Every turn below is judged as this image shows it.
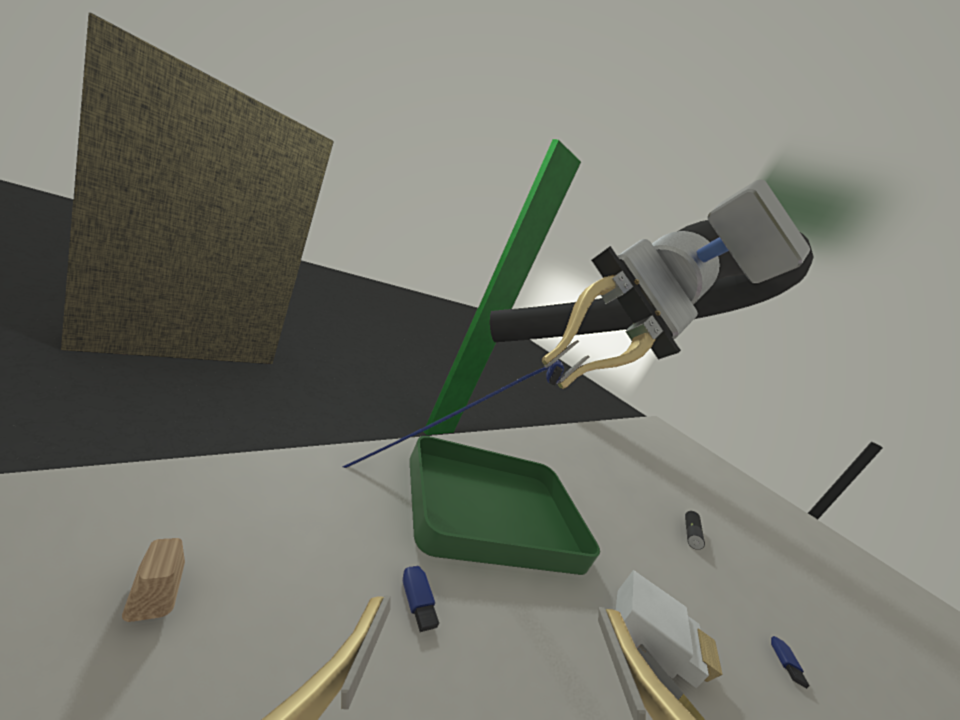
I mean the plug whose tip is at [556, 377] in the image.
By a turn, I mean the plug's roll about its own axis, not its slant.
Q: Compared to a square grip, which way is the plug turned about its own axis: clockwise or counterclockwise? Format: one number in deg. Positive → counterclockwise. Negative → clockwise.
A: +30
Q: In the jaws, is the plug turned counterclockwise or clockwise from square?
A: Counterclockwise
